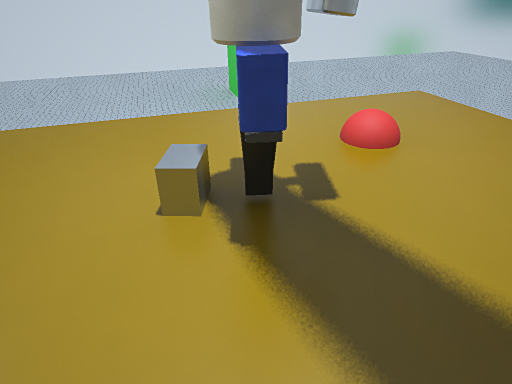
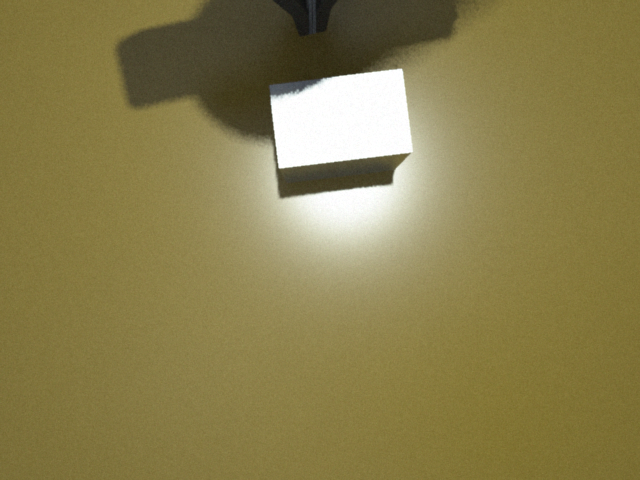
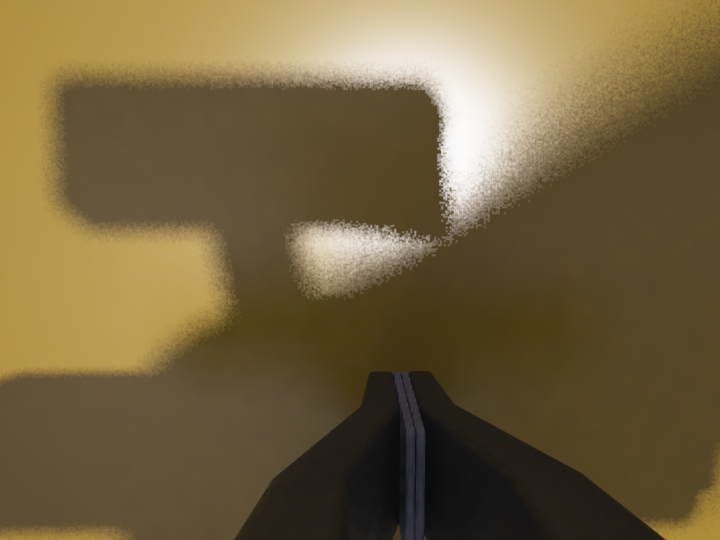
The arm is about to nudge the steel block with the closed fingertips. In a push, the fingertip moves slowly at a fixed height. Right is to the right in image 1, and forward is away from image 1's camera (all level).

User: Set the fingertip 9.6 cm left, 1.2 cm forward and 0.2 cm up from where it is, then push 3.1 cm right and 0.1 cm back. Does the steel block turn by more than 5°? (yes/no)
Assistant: yes
